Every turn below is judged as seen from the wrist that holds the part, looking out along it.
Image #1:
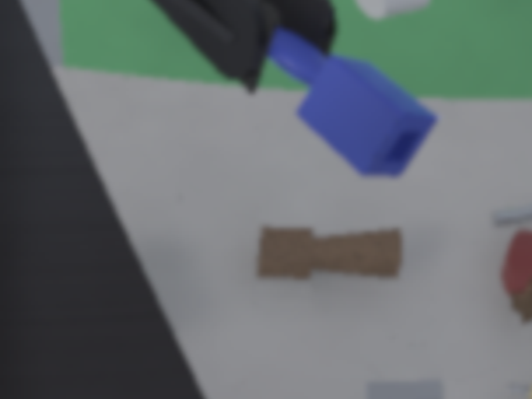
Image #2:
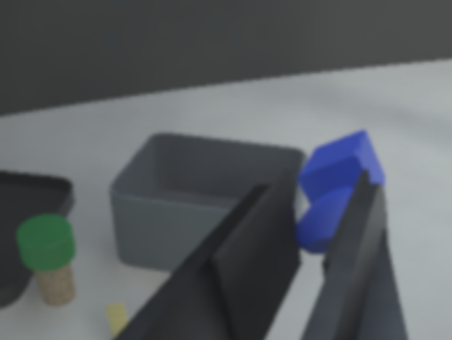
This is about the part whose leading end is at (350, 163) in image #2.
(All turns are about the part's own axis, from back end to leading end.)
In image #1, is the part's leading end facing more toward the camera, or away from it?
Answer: Toward

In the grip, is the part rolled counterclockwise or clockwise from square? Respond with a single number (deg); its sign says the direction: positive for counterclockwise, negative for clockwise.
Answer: 19

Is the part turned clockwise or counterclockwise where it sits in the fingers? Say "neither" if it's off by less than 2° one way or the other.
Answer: Counterclockwise
